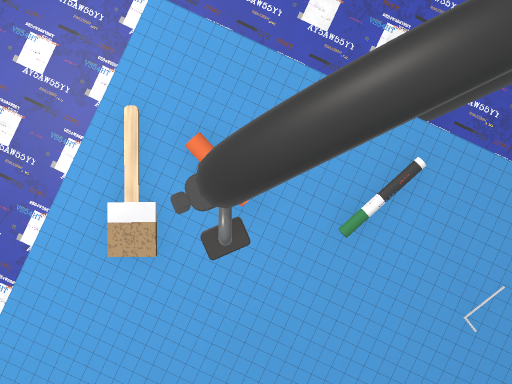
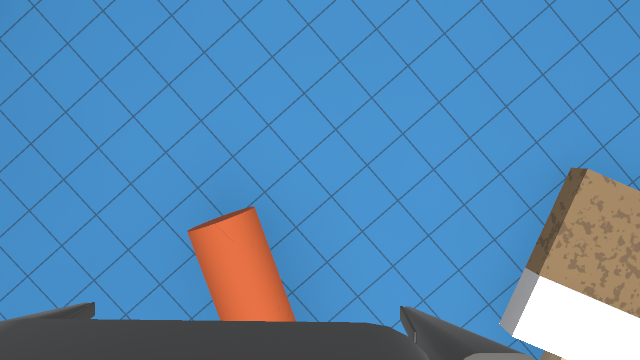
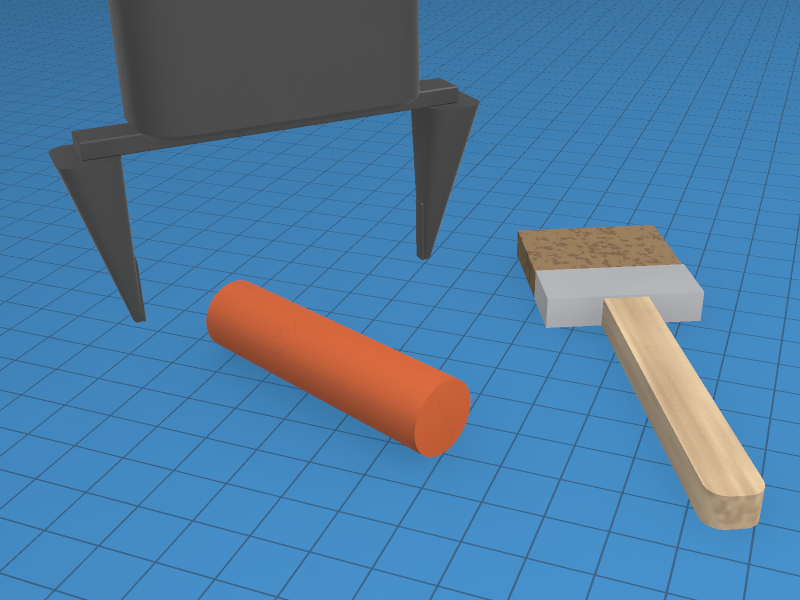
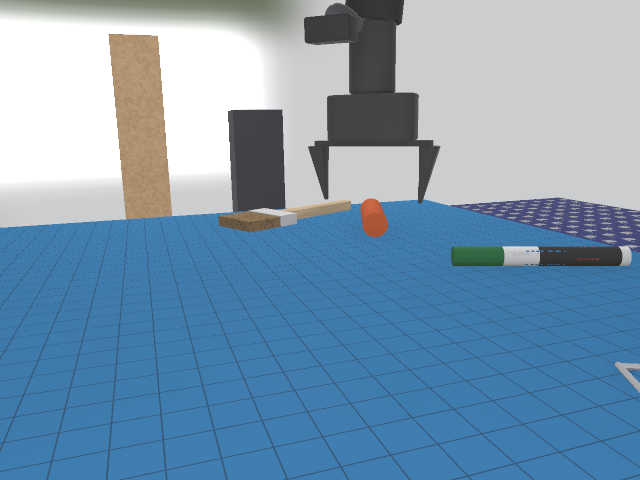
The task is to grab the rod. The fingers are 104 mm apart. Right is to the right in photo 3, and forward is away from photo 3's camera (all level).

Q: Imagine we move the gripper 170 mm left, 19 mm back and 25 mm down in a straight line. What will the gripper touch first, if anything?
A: The rod
